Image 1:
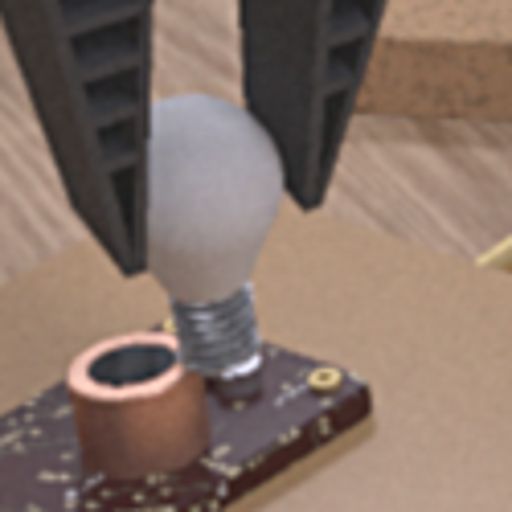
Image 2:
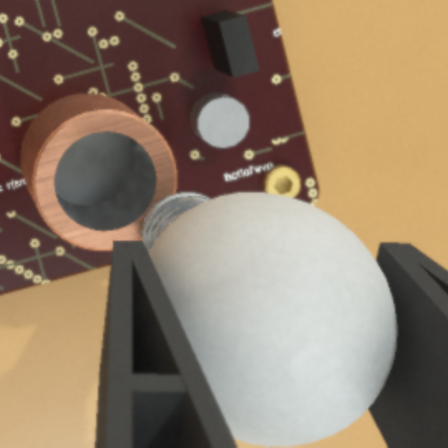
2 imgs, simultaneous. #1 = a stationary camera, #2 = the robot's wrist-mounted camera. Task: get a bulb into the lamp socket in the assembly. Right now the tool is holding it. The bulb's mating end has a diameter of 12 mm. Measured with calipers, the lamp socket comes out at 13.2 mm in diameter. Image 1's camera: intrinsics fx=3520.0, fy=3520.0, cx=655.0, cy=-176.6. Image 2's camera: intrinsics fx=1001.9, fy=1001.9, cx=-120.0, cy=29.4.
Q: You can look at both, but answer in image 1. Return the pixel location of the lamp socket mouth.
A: (132, 364)
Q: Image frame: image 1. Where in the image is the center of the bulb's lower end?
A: (220, 355)
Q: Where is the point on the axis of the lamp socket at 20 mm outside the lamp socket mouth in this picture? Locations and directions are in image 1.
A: (109, 238)
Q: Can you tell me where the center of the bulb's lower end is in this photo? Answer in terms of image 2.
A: (185, 235)
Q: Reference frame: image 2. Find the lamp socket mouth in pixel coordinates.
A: (105, 181)
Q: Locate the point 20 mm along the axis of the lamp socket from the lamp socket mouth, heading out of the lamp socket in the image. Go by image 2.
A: (143, 228)
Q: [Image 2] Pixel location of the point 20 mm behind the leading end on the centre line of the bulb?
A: (237, 291)
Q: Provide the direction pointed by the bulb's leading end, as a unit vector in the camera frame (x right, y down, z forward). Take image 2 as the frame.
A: [0.01, -0.10, 0.99]
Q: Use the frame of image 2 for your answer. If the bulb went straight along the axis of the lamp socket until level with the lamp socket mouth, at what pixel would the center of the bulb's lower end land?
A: (184, 234)
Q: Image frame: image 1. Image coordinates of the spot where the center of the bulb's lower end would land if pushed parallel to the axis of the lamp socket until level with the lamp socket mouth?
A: (220, 356)
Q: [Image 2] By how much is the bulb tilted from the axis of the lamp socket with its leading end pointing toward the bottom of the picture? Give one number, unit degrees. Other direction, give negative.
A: 0
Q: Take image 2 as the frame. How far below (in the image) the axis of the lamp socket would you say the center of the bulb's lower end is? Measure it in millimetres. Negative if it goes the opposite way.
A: 7.0
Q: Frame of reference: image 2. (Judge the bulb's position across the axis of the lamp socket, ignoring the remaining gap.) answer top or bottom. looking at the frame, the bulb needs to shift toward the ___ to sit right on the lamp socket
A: top
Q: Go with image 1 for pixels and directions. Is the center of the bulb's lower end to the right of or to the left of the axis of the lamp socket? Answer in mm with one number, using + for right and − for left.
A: 12.3
